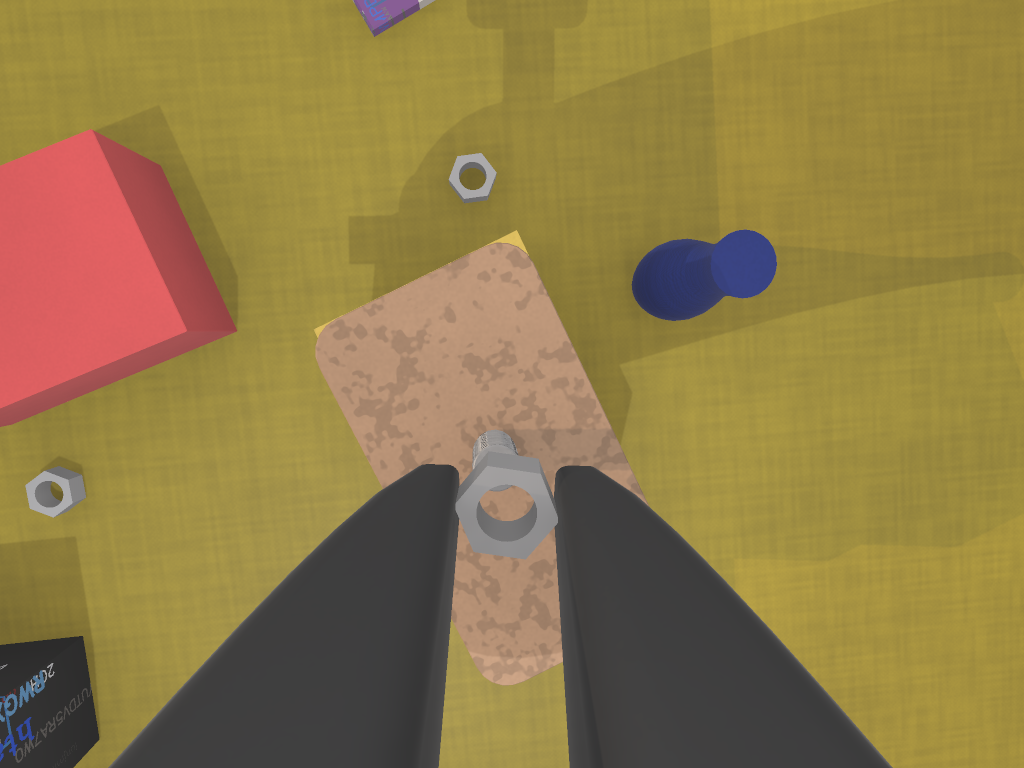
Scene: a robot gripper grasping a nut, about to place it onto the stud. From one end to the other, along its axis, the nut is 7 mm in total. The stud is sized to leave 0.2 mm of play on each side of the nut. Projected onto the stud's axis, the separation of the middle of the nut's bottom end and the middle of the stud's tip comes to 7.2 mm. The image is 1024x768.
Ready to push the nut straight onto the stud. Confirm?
Not yet. Tilt the nut's tail end 3° to the right and 6° toward the top of the picture, pivoting on its leading end. Shift the nut 1.2 mm to the left and 2.4 mm toward the top of the picture. Then guide it straight on.
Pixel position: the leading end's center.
(506, 494)
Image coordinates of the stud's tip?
(496, 468)
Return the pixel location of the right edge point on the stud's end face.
(520, 468)
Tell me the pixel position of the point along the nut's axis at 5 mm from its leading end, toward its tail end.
(506, 508)
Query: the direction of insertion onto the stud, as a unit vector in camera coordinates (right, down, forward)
[-0.06, -0.09, 0.99]
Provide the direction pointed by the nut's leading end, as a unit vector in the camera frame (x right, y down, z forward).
[-0.01, -0.20, 0.98]
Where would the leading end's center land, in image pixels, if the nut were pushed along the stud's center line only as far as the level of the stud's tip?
(504, 482)
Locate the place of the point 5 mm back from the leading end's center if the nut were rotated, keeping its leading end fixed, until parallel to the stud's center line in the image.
(508, 504)
